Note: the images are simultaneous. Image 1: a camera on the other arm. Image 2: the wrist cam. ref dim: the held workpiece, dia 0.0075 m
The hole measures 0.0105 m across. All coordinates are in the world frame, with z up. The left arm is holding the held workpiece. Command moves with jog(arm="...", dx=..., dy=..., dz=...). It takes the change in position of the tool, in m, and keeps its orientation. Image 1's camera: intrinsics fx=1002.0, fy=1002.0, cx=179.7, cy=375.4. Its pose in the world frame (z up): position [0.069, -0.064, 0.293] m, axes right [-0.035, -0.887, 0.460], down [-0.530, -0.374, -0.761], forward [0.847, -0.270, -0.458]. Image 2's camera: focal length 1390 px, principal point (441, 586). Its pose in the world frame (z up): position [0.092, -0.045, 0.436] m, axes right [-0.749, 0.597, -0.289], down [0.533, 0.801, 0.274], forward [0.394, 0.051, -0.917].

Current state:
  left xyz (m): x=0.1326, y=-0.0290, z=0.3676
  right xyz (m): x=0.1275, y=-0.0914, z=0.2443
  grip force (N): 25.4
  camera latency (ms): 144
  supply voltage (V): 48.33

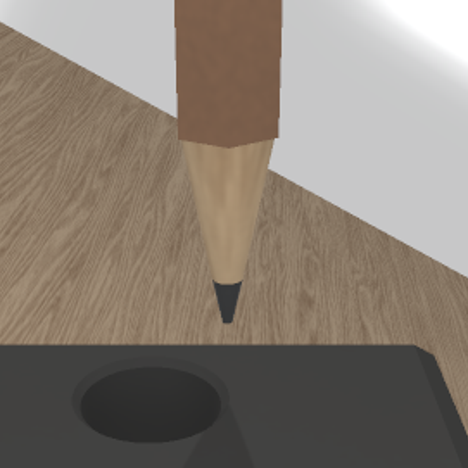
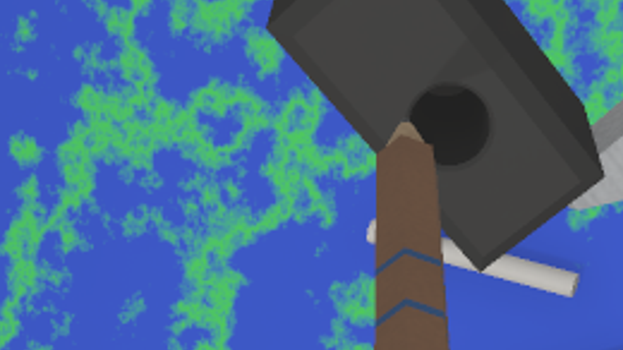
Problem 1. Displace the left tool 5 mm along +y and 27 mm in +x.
jog(arm="left", dx=0.0270, dy=0.0050, dz=0.0000)

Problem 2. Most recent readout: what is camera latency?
144 ms
